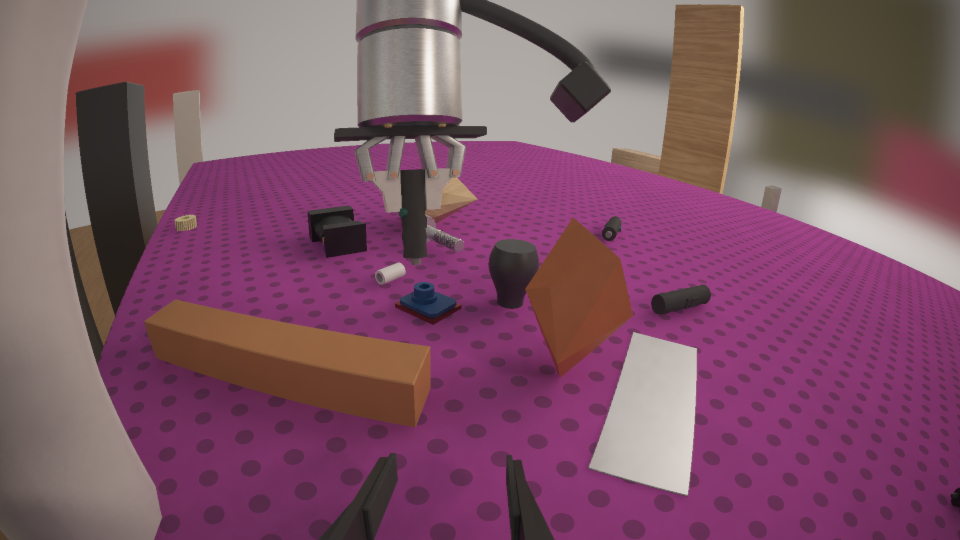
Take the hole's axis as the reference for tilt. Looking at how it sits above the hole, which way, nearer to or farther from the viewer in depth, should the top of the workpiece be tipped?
Toward the viewer

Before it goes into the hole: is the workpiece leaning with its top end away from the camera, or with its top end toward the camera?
away

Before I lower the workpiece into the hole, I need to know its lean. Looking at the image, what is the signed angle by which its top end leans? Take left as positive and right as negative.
3°

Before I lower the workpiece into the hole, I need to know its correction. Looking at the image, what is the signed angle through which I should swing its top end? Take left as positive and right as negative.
-3°

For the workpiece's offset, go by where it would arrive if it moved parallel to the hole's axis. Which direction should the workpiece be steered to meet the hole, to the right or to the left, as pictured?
It should be steered to the right.
